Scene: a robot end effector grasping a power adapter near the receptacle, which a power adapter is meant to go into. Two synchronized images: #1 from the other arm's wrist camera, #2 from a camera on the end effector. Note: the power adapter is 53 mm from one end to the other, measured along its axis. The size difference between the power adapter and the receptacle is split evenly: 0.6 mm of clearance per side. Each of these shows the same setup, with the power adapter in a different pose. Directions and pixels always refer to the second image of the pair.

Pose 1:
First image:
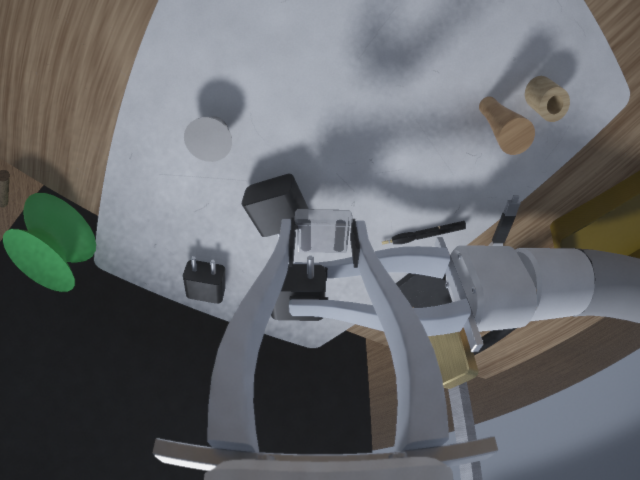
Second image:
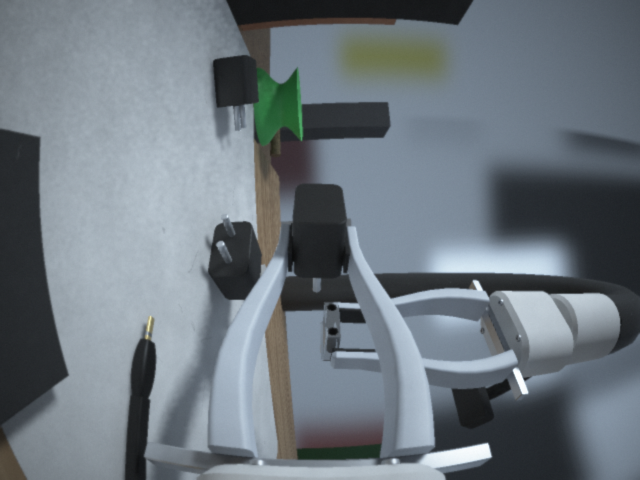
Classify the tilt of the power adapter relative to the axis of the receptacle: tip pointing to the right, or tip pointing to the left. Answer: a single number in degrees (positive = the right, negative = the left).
+1
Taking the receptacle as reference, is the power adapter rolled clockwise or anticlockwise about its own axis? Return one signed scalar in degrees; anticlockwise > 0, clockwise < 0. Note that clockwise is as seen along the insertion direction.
0
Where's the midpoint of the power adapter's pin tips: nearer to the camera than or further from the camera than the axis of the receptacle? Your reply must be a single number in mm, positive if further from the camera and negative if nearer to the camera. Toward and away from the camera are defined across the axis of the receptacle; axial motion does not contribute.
+15.4
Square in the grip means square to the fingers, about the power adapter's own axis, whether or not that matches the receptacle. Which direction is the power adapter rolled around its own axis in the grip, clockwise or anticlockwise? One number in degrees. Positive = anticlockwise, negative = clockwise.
0
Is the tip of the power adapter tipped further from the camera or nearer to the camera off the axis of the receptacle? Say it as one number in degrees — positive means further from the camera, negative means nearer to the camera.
+1
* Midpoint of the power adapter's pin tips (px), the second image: (316, 278)
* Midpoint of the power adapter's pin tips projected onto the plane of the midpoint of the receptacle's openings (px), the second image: (315, 298)

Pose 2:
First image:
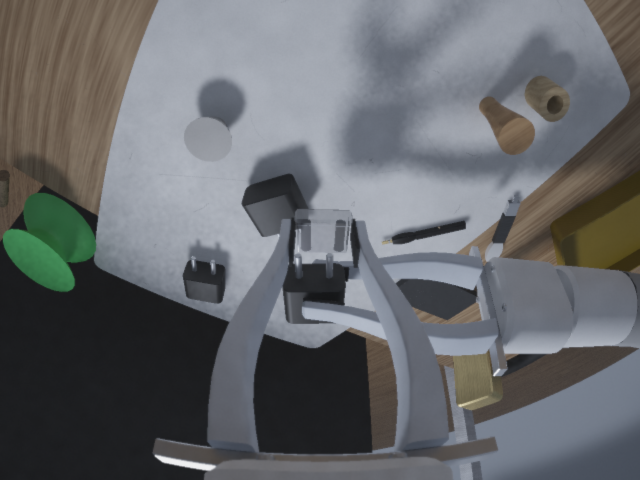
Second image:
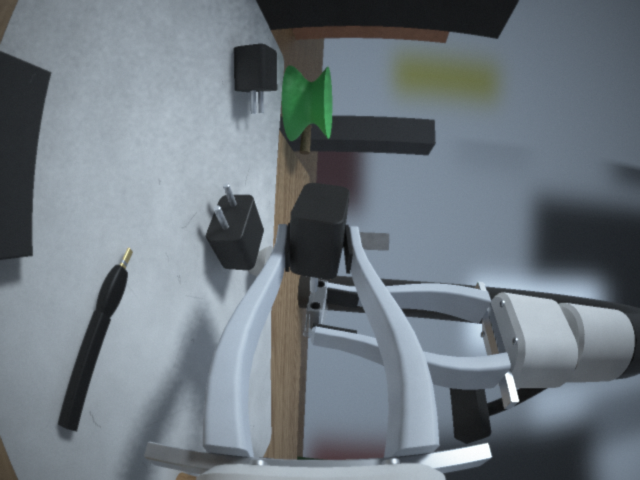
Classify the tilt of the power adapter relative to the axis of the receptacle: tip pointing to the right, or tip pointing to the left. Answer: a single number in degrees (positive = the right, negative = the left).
0
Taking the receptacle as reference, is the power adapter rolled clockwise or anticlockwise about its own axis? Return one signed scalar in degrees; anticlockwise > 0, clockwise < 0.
-1
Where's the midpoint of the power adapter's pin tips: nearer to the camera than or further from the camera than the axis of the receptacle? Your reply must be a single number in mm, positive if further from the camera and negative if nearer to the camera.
+4.9
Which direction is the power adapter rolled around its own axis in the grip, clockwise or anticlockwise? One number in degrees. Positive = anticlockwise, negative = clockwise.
-11
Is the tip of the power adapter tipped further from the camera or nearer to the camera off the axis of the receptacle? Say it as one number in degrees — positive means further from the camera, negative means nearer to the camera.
+1
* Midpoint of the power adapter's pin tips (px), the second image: (316, 279)
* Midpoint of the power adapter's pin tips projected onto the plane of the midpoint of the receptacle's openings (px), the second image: (315, 288)

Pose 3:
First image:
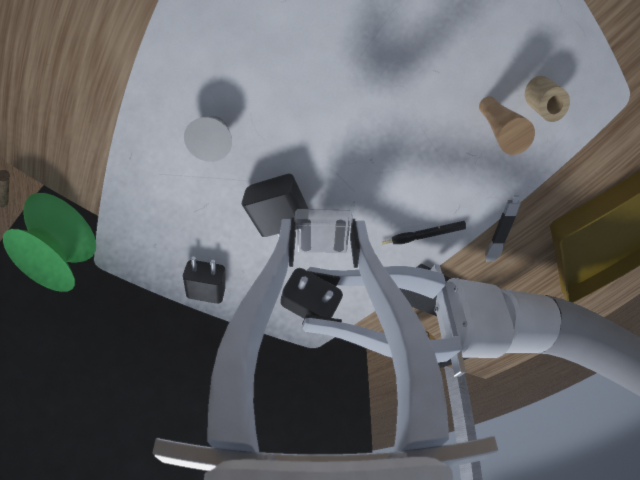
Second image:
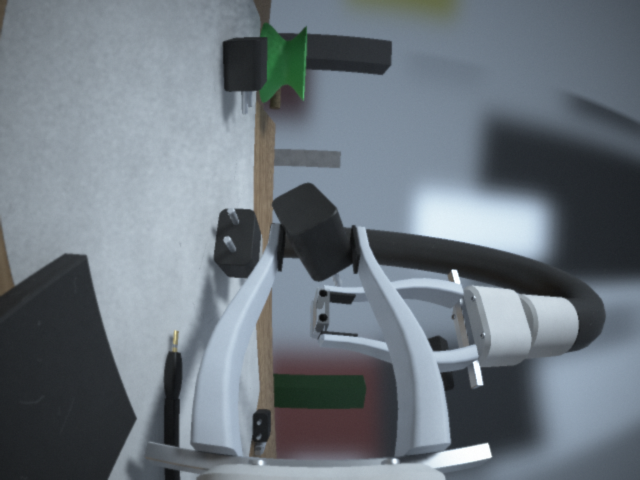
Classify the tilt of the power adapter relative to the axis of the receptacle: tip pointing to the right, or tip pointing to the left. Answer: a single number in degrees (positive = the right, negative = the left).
+28
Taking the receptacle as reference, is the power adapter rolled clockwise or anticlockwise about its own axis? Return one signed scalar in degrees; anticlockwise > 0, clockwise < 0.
+25
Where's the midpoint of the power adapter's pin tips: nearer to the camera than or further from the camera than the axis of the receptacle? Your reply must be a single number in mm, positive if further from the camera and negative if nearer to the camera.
+2.1
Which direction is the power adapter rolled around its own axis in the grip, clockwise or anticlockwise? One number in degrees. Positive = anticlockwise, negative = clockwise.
+24
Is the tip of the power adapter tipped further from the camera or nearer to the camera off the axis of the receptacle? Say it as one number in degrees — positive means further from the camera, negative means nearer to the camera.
-1
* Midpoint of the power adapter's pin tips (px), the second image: (331, 274)
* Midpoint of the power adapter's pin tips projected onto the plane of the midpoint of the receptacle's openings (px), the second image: (323, 302)

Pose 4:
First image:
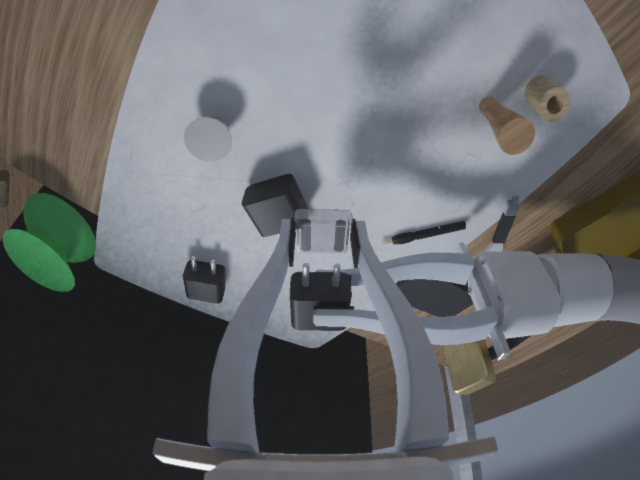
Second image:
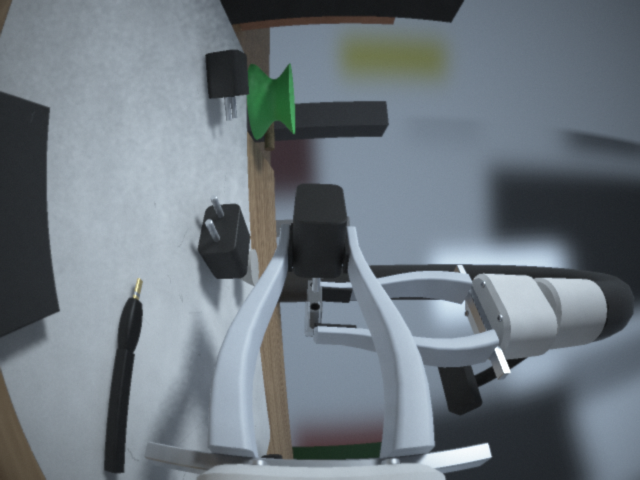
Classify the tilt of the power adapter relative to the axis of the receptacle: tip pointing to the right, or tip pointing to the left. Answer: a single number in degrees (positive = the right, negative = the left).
0
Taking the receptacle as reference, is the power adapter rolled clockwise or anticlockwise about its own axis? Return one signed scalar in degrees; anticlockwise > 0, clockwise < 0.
0
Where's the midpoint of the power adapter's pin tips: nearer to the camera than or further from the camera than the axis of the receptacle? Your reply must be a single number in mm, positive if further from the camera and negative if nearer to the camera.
0.0
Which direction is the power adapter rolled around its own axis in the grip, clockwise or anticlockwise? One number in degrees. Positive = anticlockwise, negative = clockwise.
0
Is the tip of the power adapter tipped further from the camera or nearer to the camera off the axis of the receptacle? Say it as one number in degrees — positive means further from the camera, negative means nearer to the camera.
0
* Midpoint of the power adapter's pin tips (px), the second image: (315, 279)
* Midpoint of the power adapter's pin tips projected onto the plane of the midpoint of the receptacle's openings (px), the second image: (314, 295)

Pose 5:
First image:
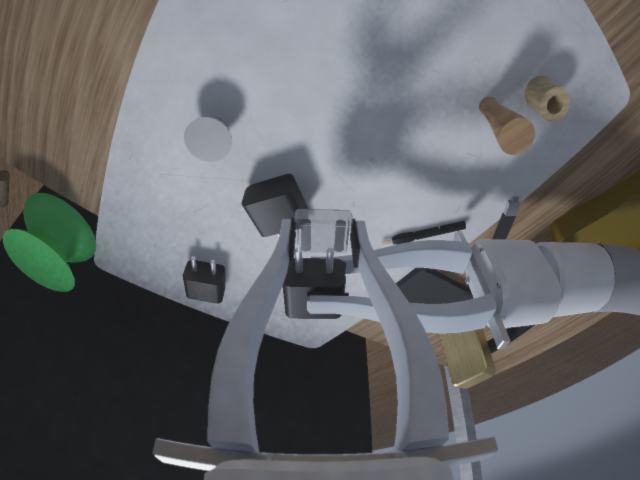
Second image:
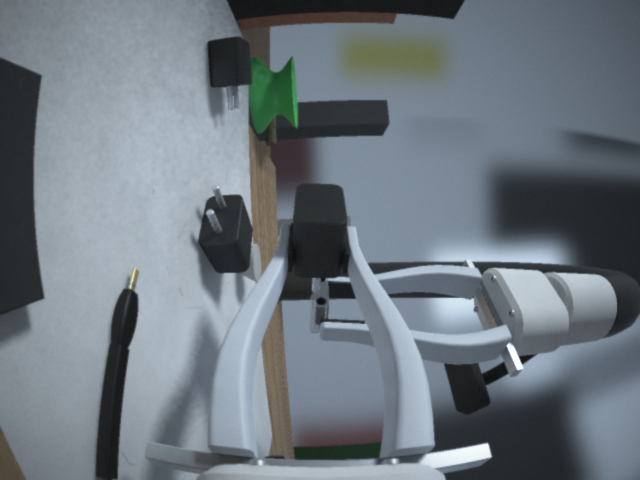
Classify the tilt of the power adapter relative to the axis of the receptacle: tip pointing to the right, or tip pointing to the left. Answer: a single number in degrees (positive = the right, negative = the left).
0
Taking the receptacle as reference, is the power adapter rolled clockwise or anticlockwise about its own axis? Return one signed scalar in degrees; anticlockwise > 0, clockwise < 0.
0
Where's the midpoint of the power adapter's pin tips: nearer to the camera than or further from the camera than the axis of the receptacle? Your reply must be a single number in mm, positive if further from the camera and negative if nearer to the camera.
+4.4
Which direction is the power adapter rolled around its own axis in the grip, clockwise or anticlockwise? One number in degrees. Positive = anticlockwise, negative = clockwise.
0
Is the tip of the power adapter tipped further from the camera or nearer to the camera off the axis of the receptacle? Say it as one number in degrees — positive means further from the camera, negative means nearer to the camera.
0
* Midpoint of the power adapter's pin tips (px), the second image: (315, 278)
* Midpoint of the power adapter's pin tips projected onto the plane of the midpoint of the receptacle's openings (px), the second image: (315, 284)
